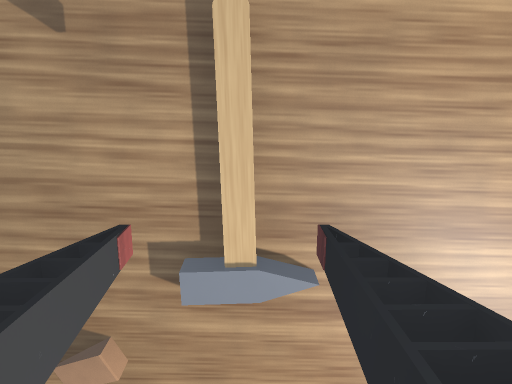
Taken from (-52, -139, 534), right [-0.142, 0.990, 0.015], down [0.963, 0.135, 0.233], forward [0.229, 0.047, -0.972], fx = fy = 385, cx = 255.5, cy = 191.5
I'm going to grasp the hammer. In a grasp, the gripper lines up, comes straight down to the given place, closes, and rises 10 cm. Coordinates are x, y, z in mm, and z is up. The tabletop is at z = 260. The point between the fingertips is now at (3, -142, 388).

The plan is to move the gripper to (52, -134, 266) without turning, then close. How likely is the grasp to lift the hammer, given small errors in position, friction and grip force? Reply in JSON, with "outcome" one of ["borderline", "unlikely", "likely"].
{"outcome": "likely"}
